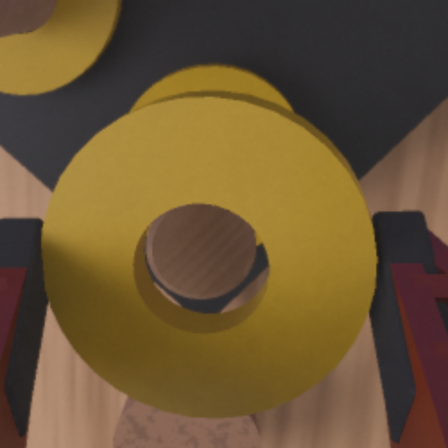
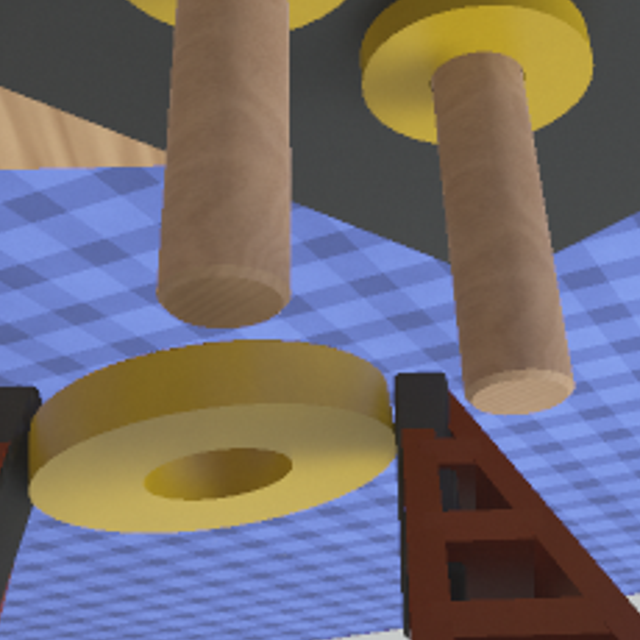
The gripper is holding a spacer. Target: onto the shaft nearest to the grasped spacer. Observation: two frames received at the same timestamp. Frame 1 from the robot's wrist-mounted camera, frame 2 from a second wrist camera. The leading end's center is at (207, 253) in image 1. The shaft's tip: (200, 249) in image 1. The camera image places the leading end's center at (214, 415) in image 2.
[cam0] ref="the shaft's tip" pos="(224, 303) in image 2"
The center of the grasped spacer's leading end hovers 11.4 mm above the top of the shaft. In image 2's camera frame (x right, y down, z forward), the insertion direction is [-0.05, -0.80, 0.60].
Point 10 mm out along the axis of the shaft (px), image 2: (221, 391)
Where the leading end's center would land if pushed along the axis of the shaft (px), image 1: (209, 227)
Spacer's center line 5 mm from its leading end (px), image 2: (217, 461)
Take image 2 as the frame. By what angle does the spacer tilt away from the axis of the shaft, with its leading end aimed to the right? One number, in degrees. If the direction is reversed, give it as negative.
-6
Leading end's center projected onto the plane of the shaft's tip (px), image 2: (217, 316)
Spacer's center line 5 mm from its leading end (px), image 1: (201, 266)
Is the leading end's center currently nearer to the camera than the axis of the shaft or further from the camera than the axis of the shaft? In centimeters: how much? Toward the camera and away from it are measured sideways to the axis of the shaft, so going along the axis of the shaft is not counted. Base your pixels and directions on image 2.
Further, 0.3 cm
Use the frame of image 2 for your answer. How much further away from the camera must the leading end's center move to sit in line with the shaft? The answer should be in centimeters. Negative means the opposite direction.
-0.3
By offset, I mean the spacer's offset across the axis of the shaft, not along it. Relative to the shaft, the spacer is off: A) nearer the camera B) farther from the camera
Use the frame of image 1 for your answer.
A
